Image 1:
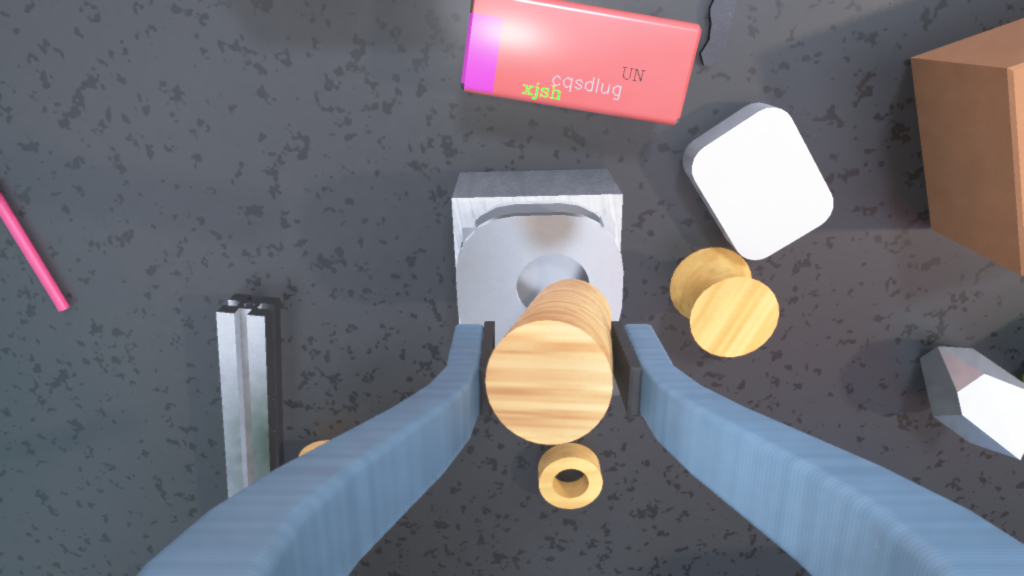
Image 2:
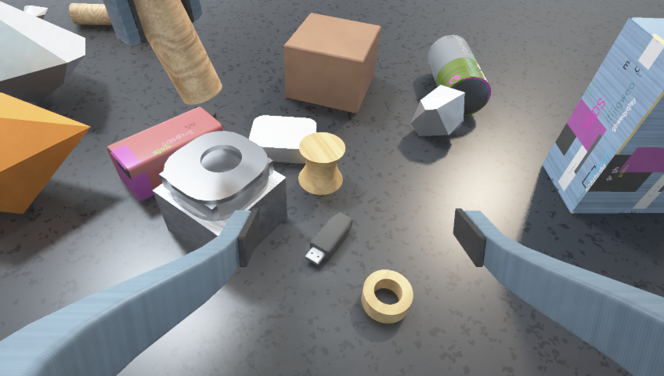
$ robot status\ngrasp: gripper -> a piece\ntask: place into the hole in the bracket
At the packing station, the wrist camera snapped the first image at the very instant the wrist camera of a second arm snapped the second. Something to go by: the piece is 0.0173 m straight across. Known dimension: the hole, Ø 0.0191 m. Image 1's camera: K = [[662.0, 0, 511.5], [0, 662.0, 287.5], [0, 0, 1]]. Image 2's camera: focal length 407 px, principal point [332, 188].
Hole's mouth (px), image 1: [553, 288]
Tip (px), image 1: [570, 319]
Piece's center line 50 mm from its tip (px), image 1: [548, 381]
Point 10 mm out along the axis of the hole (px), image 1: [555, 304]
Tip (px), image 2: [202, 92]
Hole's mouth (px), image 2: [221, 158]
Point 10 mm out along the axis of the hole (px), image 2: [218, 141]
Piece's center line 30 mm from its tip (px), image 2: [165, 22]
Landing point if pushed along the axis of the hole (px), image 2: [214, 150]
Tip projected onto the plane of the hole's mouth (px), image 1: [560, 265]

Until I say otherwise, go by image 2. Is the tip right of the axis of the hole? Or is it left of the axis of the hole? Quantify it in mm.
Left, 2.3 mm

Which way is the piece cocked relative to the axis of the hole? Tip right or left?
Right

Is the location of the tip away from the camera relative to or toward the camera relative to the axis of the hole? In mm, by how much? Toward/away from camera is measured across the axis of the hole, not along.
Away, 6.1 mm

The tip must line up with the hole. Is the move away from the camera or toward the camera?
Toward

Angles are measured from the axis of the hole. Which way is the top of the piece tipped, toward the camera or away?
away

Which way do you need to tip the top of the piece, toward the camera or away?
toward
